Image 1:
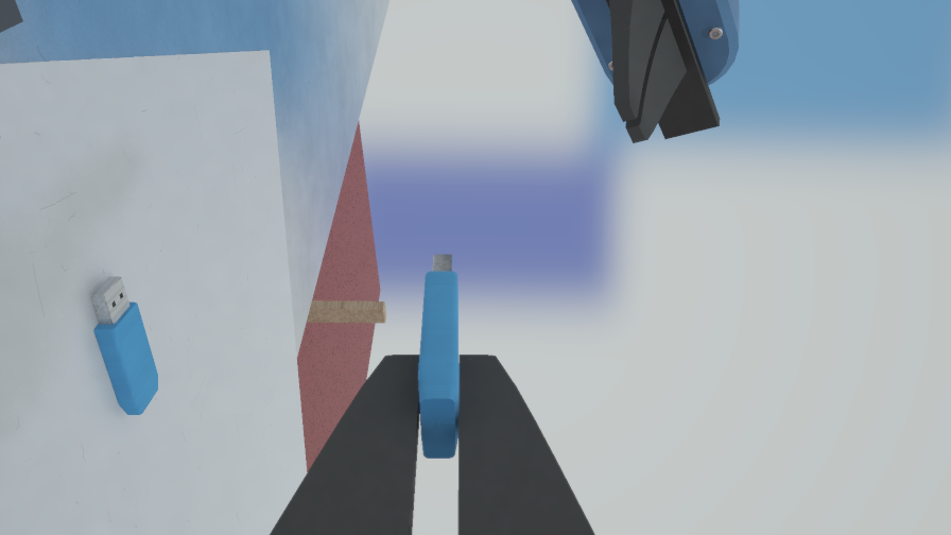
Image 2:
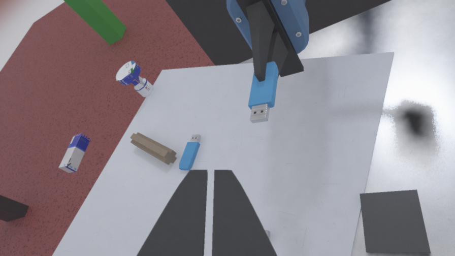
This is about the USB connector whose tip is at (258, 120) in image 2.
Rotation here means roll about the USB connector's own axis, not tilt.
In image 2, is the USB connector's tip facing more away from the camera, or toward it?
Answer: Toward
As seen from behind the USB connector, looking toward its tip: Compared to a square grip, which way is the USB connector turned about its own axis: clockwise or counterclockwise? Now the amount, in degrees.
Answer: 0.2 deg counterclockwise
